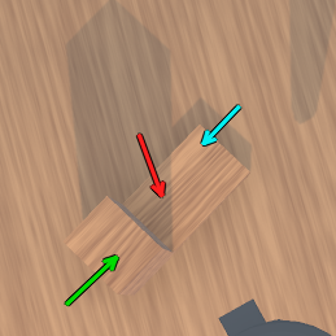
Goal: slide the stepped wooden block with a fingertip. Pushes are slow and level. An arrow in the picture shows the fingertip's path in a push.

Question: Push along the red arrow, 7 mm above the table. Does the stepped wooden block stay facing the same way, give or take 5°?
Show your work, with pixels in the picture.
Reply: The push goes from (139, 135) to (161, 194).
In the picture, it goes mostly down.
The center of mass is at (137, 233). Projected to the push's height, it's at (141, 235).
The push's line passes right of the center of mass.
Pushing down, right of the center of mass, turns it clockwise.
Answer: No
